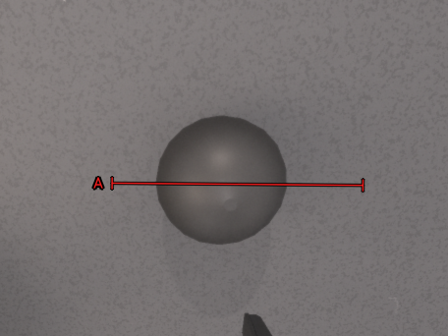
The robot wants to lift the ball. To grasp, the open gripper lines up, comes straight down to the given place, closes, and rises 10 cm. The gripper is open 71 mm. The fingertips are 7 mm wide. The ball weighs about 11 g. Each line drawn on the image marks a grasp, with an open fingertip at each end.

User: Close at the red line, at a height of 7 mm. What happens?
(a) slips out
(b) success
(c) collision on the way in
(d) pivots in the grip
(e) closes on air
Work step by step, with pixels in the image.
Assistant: Open fingertips: (112, 183) and (362, 185)
Way in: clear.
The fingers overlap it by 26 mm from their tips.
Width at the pads: 32 mm
Once gripped, the pads press on it about 10° from head-on.
Weight: about 11 g
Center of mass: (219, 181), 4 mm horizontally from the middle of where it's gripped
The pads can hold that.
Answer: b
